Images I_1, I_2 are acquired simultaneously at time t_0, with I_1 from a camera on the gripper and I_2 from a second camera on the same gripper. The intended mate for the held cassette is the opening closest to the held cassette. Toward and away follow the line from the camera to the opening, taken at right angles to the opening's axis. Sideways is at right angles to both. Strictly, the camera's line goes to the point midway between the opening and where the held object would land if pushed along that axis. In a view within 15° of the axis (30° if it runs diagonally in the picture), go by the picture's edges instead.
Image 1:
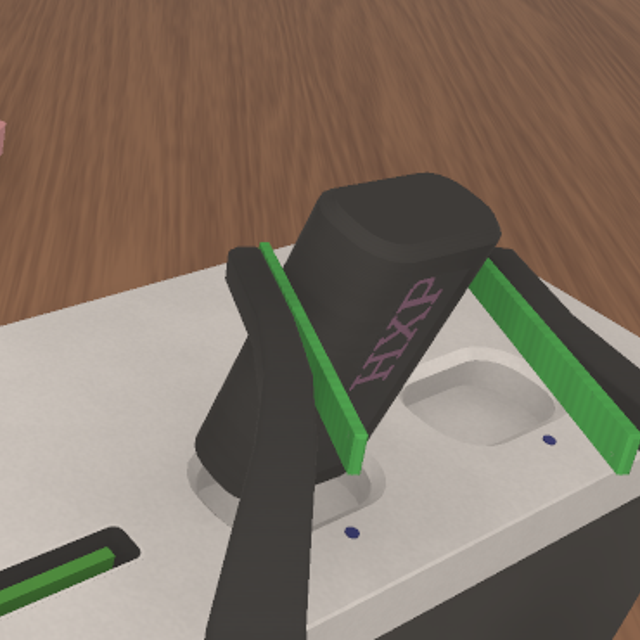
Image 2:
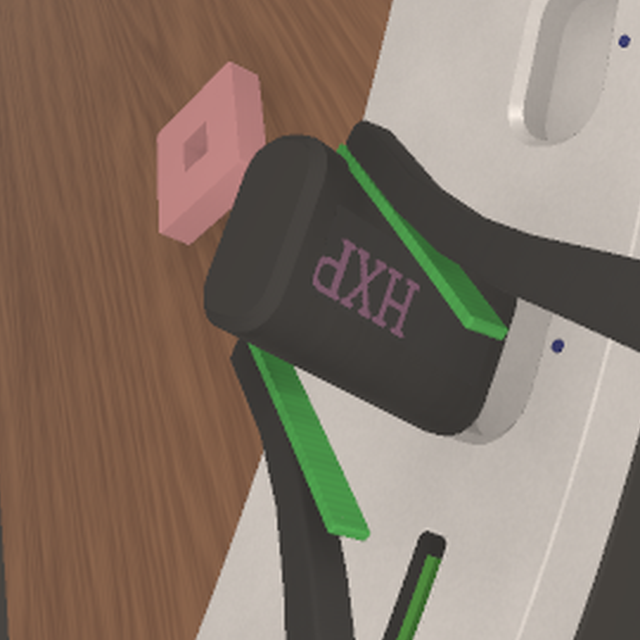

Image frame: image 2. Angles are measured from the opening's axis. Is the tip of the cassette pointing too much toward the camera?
No
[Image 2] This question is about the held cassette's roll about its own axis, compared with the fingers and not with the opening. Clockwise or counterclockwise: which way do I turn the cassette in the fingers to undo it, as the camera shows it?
clockwise
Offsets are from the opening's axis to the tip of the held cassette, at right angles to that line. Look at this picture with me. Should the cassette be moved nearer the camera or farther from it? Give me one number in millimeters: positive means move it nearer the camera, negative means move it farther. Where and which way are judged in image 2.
+0.6 mm
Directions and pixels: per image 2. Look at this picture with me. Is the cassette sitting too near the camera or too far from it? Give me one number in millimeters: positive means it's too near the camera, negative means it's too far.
-0.6 mm
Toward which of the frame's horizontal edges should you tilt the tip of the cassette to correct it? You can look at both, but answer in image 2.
Toward the top edge
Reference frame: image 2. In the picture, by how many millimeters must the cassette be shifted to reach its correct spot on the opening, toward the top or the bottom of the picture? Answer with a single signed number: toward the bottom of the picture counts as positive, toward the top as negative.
-3.5 mm
